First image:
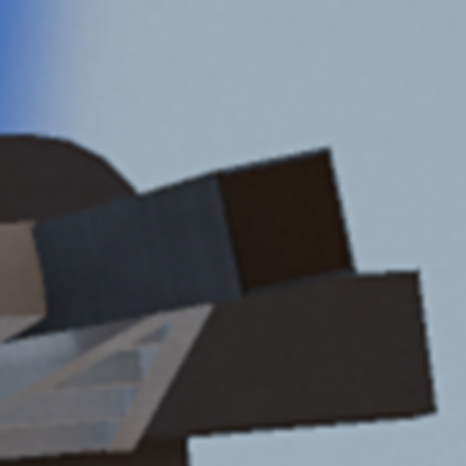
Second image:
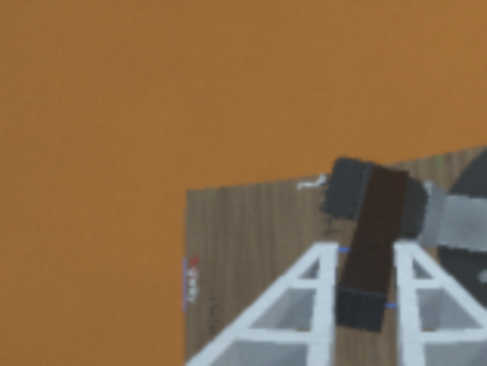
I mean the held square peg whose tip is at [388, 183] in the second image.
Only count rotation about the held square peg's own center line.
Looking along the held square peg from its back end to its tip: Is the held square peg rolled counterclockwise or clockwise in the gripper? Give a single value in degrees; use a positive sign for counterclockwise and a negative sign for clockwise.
-8.3

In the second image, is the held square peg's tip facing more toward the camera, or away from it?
Away
